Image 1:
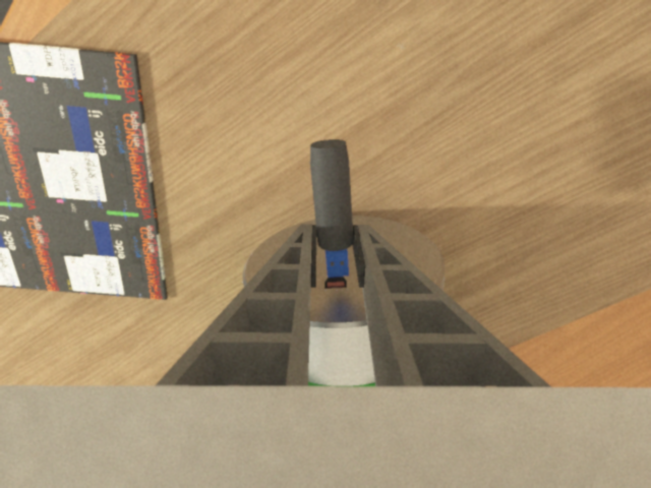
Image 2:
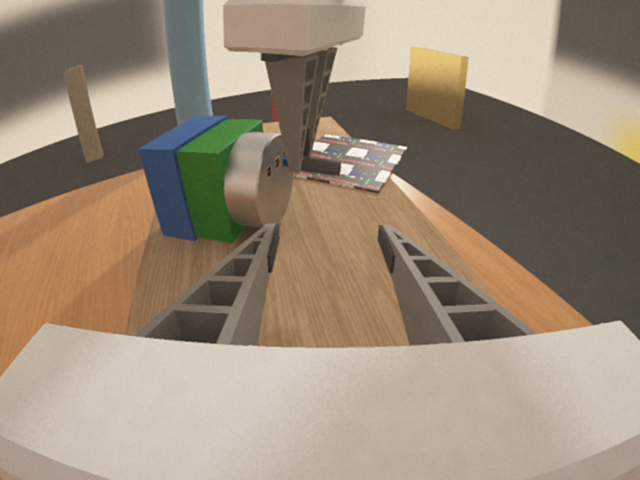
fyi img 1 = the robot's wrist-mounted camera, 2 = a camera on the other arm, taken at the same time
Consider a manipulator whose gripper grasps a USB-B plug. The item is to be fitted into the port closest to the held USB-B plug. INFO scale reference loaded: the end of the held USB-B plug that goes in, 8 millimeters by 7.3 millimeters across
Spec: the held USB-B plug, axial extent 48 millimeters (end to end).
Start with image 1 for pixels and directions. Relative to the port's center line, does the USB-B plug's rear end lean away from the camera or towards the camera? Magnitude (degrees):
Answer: Away, 3 deg
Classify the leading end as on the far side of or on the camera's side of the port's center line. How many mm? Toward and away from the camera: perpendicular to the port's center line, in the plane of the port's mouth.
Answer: Camera's side, 3 mm
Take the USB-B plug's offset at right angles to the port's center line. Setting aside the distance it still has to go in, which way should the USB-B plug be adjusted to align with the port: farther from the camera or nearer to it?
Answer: Farther
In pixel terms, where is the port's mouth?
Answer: (335, 282)
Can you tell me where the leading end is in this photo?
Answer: (337, 271)
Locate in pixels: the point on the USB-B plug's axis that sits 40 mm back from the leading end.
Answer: (330, 169)
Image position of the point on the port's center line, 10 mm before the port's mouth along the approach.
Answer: (334, 260)
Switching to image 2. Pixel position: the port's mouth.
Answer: (277, 162)
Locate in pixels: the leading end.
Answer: (284, 160)
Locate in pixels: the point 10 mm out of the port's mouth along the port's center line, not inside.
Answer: (288, 163)
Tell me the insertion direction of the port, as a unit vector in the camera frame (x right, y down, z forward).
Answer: [-0.96, -0.15, 0.22]
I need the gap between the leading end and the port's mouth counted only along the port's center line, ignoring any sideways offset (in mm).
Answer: 7 mm
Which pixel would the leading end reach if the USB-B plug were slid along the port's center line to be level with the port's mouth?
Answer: (276, 160)
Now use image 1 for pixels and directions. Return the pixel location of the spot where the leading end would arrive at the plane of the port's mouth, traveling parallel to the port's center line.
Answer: (339, 286)
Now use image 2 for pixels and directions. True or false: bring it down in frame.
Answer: True
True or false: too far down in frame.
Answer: False
